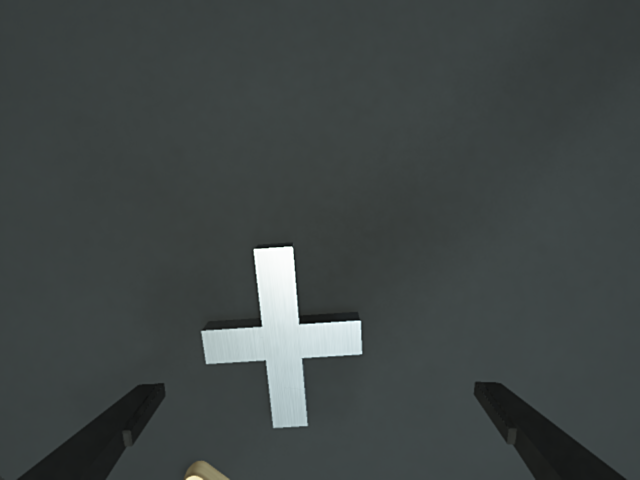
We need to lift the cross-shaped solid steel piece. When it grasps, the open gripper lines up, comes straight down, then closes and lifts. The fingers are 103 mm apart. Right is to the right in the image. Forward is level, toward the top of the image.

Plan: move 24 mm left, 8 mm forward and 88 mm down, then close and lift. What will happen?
It's held firmly, and lifts cleanly.

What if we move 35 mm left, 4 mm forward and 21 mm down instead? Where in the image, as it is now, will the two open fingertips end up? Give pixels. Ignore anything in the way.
(98, 345) and (362, 344)

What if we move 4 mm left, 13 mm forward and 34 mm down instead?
(187, 313) and (432, 311)
